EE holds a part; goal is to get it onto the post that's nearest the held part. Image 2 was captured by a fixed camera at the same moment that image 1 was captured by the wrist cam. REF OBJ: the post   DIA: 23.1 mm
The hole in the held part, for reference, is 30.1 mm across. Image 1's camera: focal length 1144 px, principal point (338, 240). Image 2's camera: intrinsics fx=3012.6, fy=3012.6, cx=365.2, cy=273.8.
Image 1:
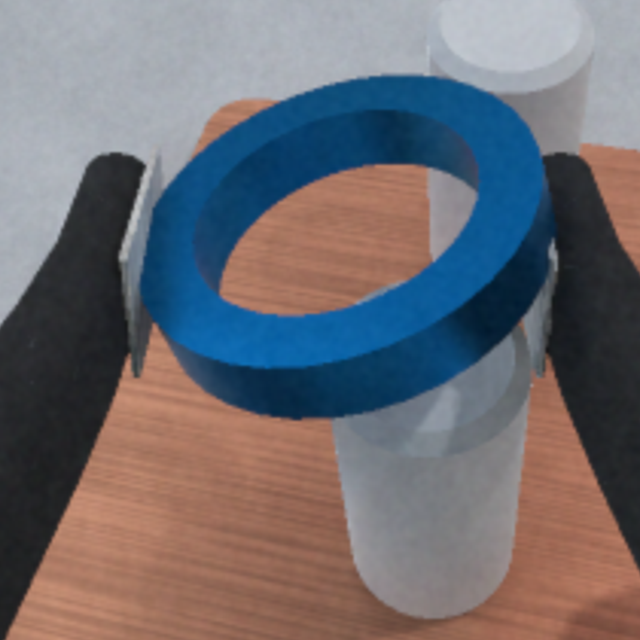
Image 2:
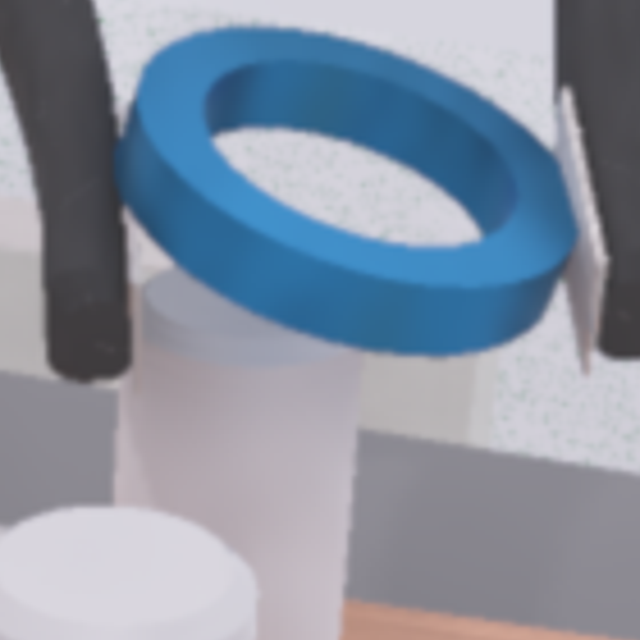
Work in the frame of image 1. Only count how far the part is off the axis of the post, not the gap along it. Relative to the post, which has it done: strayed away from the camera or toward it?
away
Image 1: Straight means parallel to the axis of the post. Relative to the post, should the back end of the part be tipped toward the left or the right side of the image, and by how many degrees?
Toward the right side, 12.2 degrees
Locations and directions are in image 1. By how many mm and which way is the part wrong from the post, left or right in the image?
7.1 mm left
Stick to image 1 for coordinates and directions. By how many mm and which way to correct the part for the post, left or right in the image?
7.1 mm right
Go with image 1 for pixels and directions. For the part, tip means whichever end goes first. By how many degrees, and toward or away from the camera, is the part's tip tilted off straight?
9.9 degrees, toward the camera.
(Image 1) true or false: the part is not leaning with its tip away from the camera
true
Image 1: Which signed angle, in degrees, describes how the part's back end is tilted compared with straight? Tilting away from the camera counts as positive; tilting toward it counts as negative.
+9.9°
